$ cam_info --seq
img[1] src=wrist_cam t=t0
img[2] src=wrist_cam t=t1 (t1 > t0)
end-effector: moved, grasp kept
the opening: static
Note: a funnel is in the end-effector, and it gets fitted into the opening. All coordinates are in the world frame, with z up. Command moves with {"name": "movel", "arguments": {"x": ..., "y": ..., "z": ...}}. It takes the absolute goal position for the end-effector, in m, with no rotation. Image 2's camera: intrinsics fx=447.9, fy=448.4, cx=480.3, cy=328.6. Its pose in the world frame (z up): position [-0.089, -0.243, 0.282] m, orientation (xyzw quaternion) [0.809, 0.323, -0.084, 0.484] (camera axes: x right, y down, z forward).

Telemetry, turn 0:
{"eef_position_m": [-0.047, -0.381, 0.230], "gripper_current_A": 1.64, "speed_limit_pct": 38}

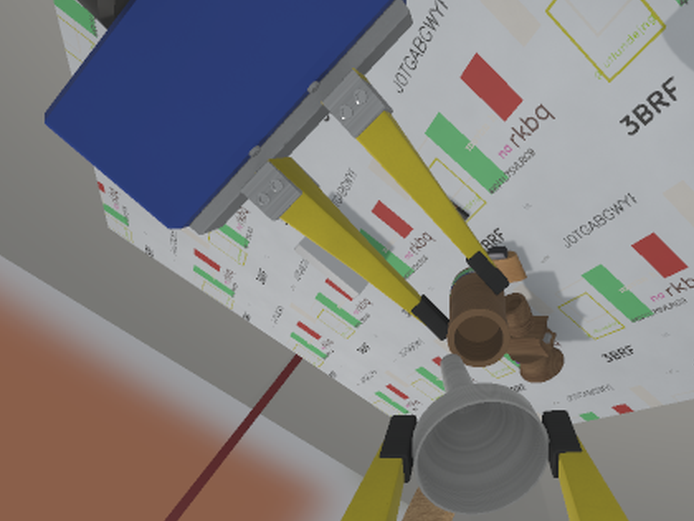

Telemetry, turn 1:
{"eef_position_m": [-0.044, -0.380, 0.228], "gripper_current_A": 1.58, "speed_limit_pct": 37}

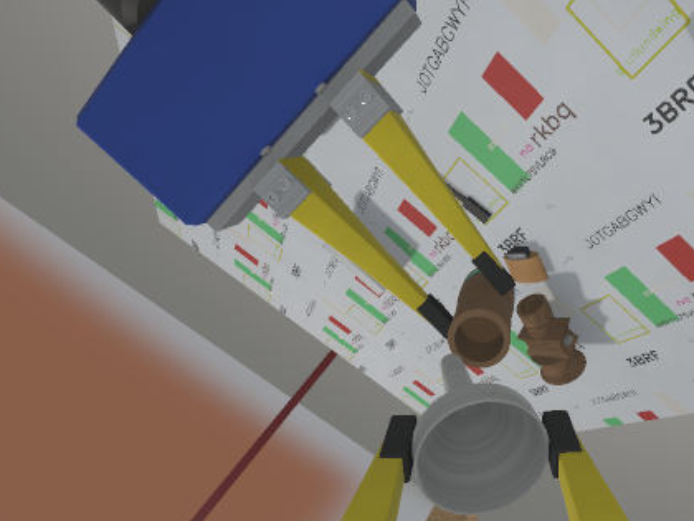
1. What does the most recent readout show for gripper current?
1.58 A
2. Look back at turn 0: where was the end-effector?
[-0.047, -0.381, 0.230]
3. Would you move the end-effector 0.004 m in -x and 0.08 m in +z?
{"name": "movel", "arguments": {"x": -0.048, "y": -0.380, "z": 0.308}}
